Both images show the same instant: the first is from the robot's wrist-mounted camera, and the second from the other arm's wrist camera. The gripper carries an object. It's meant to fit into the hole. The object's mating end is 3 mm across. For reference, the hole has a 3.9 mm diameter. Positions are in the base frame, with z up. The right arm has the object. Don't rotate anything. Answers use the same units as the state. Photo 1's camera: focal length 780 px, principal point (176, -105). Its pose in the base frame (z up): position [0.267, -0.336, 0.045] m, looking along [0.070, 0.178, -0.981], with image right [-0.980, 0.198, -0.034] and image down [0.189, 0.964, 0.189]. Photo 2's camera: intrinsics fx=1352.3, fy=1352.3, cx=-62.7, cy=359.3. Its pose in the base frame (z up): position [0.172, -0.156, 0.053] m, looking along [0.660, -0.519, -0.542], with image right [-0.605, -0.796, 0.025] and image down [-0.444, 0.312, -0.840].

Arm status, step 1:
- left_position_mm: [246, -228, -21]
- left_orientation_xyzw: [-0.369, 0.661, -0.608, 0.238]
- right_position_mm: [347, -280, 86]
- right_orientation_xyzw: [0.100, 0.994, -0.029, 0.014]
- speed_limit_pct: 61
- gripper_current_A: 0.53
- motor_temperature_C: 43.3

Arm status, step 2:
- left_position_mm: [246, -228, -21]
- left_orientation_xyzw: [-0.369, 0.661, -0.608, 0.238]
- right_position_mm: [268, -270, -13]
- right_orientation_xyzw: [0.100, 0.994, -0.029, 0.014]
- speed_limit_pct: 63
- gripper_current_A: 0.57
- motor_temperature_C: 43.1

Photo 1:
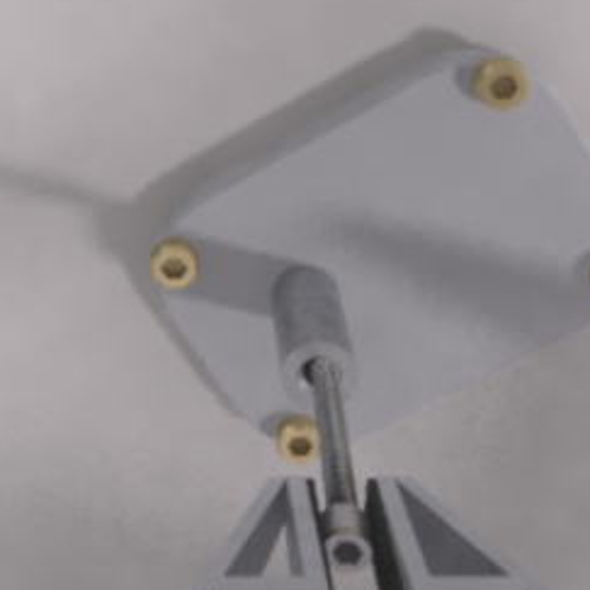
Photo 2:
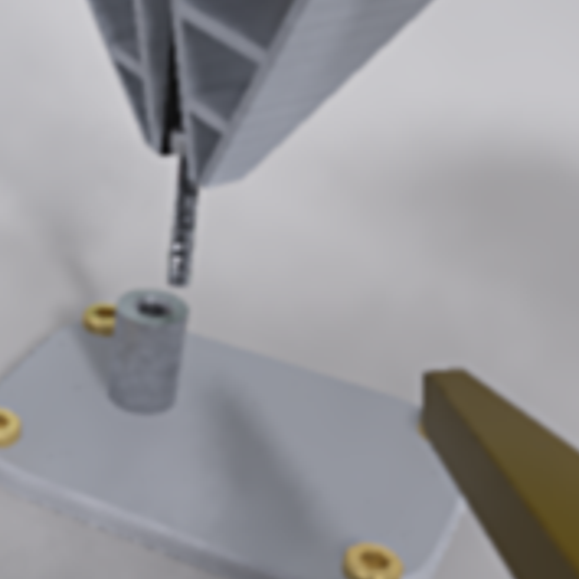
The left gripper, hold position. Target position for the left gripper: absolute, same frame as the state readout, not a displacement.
[246, -228, -21]
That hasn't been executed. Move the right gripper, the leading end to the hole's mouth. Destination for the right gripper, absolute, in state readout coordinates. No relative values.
[269, -267, -16]
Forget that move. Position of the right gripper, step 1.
[347, -280, 86]
